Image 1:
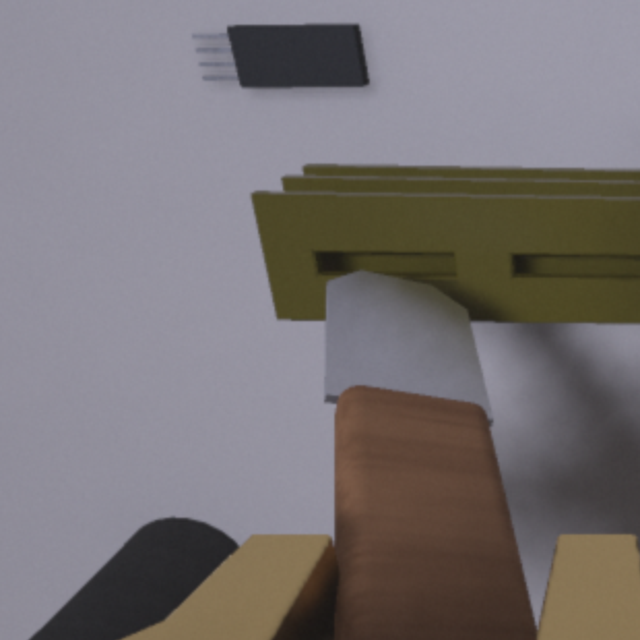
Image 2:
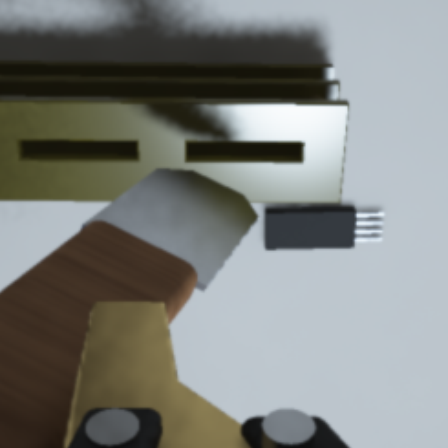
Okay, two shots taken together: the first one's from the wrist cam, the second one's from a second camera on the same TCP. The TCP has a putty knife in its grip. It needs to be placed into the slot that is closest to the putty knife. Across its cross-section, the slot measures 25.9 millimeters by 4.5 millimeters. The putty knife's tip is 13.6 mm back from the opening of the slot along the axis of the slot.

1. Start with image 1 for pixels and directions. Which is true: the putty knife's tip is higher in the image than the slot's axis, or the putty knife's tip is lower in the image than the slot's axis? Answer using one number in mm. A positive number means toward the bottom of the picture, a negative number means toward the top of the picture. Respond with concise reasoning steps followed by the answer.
Tip at (396, 279), slot at (385, 264)
Gap along the axis ≈ 13.6 mm
Pushed straight in, it lands at (416, 257)
Its miss has a component of 7.1 px toward the top of the picture
Scale that way ≈ 5.26 px/mm
Offset = 7.1 / 5.26 = 1.3 mm
Final answer: -1.3
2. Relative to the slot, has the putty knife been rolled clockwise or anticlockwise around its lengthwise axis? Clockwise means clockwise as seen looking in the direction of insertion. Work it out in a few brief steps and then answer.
Across its tip, its midline runs from (360, 271) to (431, 286)
Matched to the slot, that would run from (360, 282) to (431, 276)
So it's rolled about 20° clockwise
Final answer: Clockwise
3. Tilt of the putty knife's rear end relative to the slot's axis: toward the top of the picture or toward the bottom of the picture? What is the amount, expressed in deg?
Down, 8°
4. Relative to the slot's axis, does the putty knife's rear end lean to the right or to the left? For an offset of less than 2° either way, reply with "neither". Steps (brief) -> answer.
Tip at (396, 279)
50 mm back along its center line: (415, 436)
If it were straight, that would be at (288, 397)
The difference has a component of 110.2 px to the right
At about 7.68 px/mm, that's 110.2 / 7.68 = 14.3 mm
Its rear end leans asin(14.3 / 50) = 17° that way, so its tip points to the left
Final answer: Right
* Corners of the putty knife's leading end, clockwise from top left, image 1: (361, 270), (431, 285), (430, 288), (360, 273)
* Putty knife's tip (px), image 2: (218, 183)
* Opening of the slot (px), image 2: (244, 151)
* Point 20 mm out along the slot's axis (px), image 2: (248, 190)
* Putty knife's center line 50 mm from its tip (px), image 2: (127, 272)
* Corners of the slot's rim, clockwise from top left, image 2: (186, 142), (303, 143), (301, 161), (186, 160)
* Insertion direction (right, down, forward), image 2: [-0.03, -0.47, 0.88]
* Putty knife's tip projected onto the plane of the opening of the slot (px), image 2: (217, 157)
